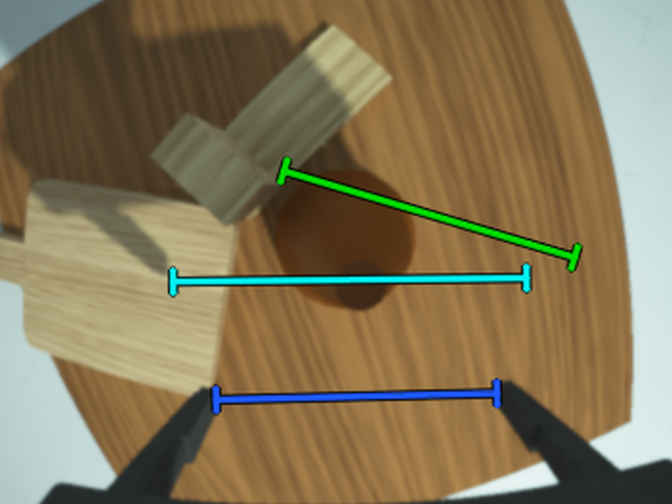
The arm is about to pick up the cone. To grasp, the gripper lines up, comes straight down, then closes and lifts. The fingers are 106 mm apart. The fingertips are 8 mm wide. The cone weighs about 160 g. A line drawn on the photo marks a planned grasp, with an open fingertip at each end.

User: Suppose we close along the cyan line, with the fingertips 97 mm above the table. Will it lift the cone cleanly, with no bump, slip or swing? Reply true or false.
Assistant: true
